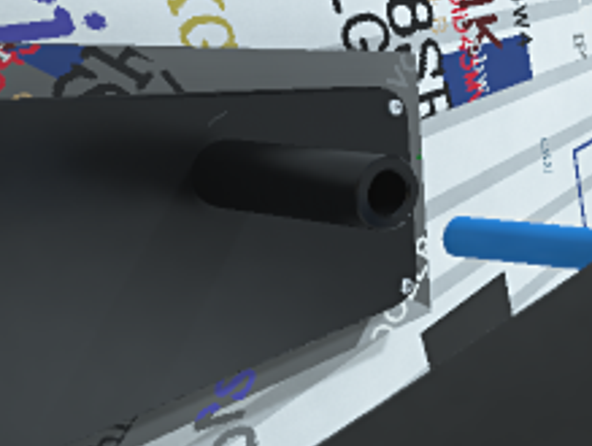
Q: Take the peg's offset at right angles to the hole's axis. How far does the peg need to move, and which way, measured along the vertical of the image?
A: 7 mm toward the top

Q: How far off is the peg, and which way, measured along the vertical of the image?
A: 7 mm toward the bottom

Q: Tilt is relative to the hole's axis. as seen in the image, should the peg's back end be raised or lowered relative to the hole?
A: it should be lowered.

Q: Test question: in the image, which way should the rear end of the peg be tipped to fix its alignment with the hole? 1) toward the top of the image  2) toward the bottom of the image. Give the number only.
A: 2

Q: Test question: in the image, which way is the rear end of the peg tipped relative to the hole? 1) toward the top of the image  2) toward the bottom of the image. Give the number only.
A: 1

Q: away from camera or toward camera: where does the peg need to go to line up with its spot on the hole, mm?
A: toward camera, 7 mm

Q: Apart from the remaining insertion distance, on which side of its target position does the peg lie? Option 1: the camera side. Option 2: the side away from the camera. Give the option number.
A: 2

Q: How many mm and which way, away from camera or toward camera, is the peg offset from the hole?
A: 7 mm away from the camera.
